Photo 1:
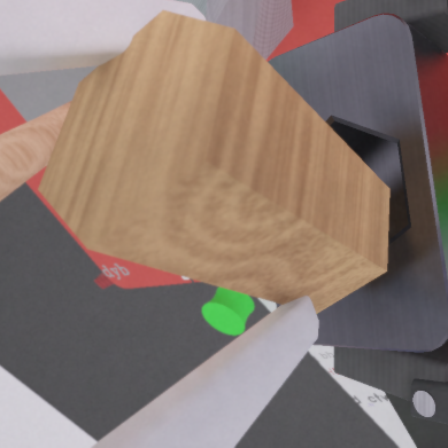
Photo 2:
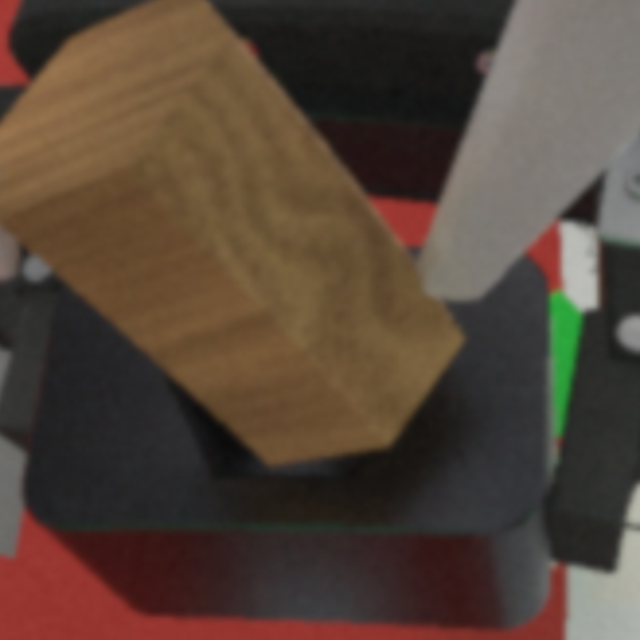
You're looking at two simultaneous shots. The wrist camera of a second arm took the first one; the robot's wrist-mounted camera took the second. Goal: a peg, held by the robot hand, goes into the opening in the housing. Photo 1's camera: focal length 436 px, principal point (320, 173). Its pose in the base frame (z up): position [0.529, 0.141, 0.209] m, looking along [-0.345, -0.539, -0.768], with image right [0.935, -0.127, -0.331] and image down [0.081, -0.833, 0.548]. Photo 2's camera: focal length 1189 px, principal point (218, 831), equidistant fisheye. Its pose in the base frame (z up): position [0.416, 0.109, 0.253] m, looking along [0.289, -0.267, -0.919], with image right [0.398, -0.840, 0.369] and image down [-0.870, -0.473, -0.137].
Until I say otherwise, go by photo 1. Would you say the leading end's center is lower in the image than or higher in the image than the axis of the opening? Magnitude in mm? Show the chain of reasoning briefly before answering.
Leading end at (323, 232), opening at (340, 193)
Gap along the axis ≈ 5.1 mm
Pushed straight in, it lands at (338, 230)
Its miss has a component of 36.9 px down in the image
Scale that way ≈ 5.15 px/mm
Offset = 36.9 / 5.15 = 7.2 mm
Answer: lower, 7.2 mm
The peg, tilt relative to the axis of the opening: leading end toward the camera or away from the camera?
away
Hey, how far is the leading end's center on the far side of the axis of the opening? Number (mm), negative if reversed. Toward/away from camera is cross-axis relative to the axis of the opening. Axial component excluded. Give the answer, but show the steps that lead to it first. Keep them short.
Photo 1: leading end at (323, 232), opening at (340, 193)
Photo 2: leading end at (344, 361), opening at (293, 373)
Let g be the gap along the axis, d the offset away from photo 1's camera, and s the offset downward in photo 1
s ≈ 7.2 mm
In photo 1 it looks 3.0 mm out along the axis: 0.53 g + 0.84 d - 0.07 s = 3.0
In photo 2 it looks -0.9 mm out along the axis: 0.54 g - 0.73 d - 0.42 s = -0.9
Solving: g = 5.2 mm, d = 0.9 mm
Answer: +0.9
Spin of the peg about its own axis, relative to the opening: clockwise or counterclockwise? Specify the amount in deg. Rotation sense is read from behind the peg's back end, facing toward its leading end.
clockwise, 2°
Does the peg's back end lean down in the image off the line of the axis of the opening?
no
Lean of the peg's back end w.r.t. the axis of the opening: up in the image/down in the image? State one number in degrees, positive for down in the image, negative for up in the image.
-20
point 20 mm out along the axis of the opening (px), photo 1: (272, 192)
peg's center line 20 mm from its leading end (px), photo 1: (260, 193)
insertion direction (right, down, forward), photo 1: [0.57, 0.05, 0.82]
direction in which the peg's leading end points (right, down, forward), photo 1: [0.48, 0.39, 0.79]
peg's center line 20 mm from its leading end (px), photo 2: (245, 250)
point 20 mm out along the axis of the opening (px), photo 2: (250, 278)
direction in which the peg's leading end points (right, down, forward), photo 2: [0.56, 0.28, 0.78]
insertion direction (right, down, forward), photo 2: [0.27, 0.15, 0.95]
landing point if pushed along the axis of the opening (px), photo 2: (353, 383)
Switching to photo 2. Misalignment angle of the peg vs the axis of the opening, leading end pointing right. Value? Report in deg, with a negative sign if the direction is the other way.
+15
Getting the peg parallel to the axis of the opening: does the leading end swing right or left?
left
